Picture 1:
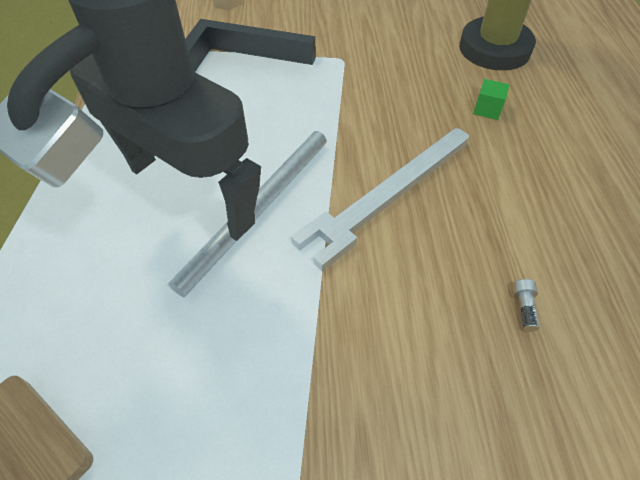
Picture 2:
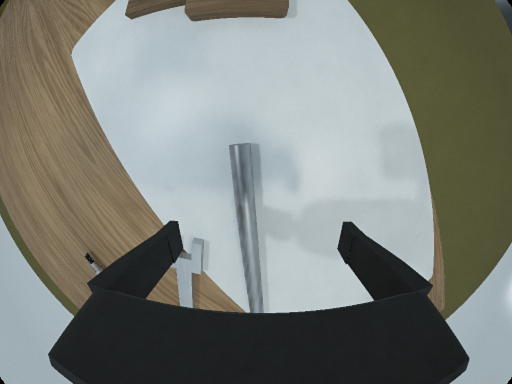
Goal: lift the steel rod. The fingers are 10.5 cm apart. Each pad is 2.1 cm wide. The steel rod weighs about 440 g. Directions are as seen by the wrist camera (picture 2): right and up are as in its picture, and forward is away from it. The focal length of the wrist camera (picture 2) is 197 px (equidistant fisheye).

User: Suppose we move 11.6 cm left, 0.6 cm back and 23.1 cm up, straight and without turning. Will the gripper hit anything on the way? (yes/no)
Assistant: yes
